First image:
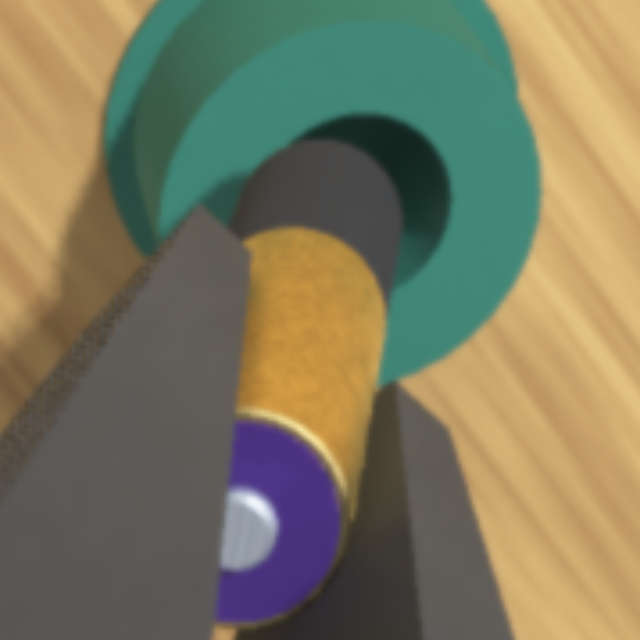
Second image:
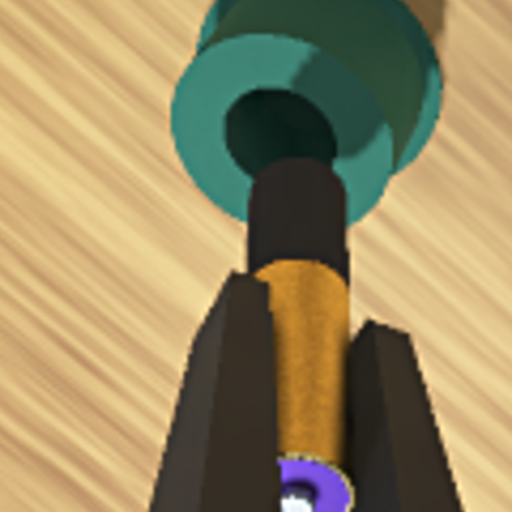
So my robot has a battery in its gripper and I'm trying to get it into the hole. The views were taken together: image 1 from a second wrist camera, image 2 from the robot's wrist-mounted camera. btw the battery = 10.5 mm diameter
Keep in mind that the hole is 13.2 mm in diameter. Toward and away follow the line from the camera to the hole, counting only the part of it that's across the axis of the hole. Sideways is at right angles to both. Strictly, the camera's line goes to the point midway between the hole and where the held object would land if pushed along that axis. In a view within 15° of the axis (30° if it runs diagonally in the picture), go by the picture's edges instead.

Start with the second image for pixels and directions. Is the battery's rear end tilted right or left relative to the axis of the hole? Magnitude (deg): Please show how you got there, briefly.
Tip at (298, 196)
30 mm back along its center line: (295, 387)
If it were straight, that would be at (200, 368)
The difference has a component of 90.8 px right
At about 10.89 px/mm, that's 90.8 / 10.89 = 8.3 mm
Its rear end leans asin(8.3 / 30) = 16° that way, so its tip points left
Answer: Right, 16°
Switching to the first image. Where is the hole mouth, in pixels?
(354, 208)
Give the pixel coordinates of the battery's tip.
(319, 220)
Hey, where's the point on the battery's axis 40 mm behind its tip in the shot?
(247, 486)
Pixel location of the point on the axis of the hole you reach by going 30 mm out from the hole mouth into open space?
(461, 436)
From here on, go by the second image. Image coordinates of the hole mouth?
(279, 140)
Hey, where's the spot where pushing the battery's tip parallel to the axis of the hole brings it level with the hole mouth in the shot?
(318, 159)
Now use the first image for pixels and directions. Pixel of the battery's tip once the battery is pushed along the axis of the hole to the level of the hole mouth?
(297, 171)
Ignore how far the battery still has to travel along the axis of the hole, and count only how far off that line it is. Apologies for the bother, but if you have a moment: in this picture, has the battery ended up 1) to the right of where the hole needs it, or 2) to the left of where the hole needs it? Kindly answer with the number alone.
2
